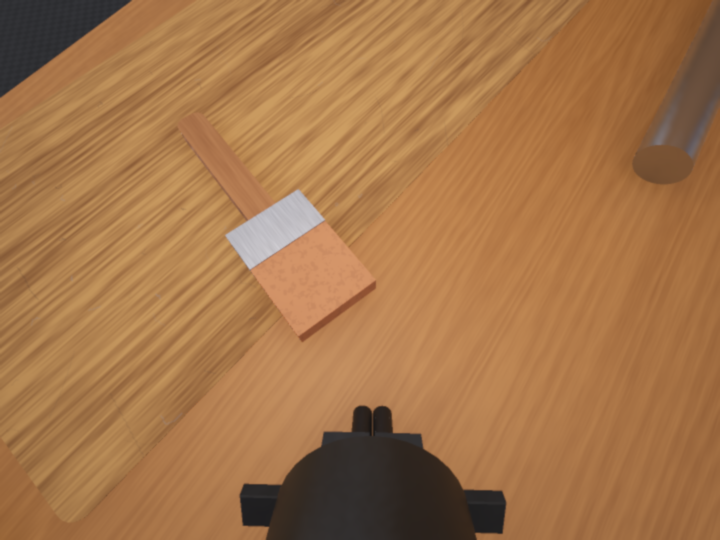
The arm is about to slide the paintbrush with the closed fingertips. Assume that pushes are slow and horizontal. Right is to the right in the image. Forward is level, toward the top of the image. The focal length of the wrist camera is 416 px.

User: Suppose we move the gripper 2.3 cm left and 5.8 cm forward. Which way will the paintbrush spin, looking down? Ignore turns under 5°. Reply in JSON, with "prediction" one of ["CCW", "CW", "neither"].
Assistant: {"prediction": "neither"}

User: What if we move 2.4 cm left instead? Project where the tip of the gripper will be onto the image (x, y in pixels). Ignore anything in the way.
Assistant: (319, 419)

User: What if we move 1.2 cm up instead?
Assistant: (372, 417)

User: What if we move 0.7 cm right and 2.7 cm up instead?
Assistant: (389, 413)

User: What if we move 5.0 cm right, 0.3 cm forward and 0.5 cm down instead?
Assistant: (478, 413)

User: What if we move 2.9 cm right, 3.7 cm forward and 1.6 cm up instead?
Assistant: (433, 331)
